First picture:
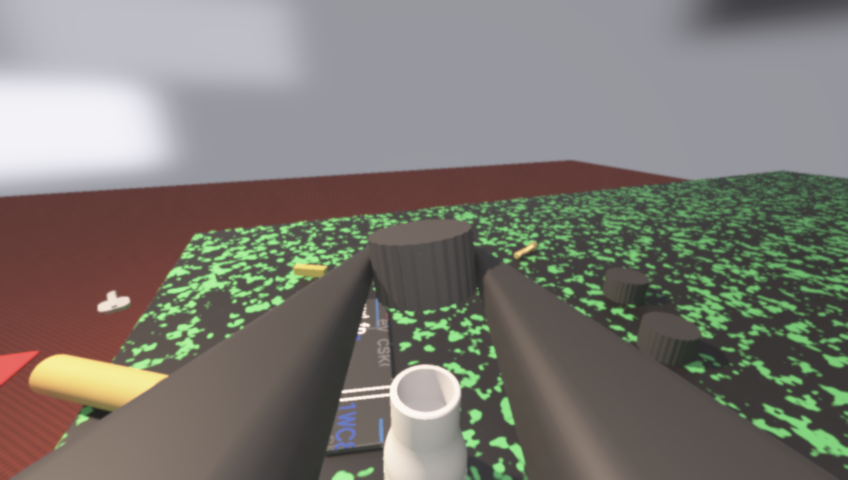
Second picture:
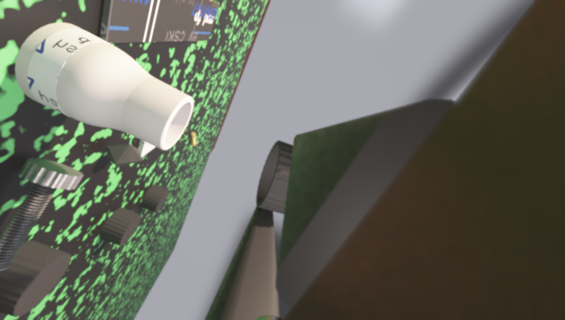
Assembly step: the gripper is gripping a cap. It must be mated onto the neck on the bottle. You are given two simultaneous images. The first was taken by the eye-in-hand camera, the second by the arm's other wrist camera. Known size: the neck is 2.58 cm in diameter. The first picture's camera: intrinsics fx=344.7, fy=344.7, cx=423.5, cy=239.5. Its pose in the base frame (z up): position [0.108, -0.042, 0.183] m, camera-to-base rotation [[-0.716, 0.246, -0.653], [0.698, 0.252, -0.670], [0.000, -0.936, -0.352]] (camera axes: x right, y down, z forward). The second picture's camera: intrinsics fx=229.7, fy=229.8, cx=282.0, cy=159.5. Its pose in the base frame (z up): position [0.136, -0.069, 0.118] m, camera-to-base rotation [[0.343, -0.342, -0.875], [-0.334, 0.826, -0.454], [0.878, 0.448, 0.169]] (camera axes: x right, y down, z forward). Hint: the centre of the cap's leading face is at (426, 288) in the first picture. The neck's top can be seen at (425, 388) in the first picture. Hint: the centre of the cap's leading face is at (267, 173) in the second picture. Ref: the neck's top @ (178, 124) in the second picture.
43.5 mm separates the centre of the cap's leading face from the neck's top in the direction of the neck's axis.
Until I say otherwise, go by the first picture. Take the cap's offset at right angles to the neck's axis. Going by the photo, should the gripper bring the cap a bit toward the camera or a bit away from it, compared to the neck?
A bit away from the camera, 4.7 mm.

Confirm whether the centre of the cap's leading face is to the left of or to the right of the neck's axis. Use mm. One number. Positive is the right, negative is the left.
+0.2

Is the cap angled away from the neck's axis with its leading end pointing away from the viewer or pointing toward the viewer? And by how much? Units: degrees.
6 degrees toward

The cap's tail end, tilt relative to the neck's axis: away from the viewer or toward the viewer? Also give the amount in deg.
6 degrees away

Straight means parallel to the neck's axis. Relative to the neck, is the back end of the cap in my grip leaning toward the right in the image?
No
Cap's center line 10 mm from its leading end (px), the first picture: (422, 258)
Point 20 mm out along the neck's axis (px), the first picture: (425, 343)
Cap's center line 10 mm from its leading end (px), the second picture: (288, 179)
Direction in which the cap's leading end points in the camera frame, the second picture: [-0.92, -0.31, -0.23]
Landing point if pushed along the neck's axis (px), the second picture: (174, 126)
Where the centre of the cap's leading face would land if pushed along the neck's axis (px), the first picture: (426, 398)

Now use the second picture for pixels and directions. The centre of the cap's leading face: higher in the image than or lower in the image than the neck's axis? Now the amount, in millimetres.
2.0 mm lower

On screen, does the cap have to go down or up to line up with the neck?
Up
